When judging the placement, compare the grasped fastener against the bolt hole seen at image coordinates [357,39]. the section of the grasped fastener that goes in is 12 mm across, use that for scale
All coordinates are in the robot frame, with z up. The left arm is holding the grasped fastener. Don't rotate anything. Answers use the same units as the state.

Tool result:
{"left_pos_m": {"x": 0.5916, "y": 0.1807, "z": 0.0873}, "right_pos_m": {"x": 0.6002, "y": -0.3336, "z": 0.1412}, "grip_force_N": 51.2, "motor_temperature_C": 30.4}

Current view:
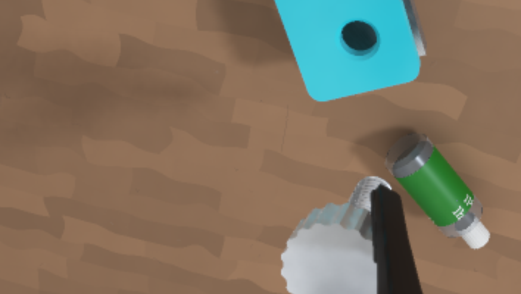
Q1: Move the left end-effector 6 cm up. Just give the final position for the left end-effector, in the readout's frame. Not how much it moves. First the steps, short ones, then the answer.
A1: Now at {"x": 0.5916, "y": 0.1807, "z": 0.0873}
Move by {"x": 0.0000, "y": 0.0000, "z": 0.0600}
x: 0.5916 + 0.0000 = 0.5916
y: 0.1807 + 0.0000 = 0.1807
z: 0.0873 + 0.0600 = 0.1473
So: {"x": 0.5916, "y": 0.1807, "z": 0.1473}
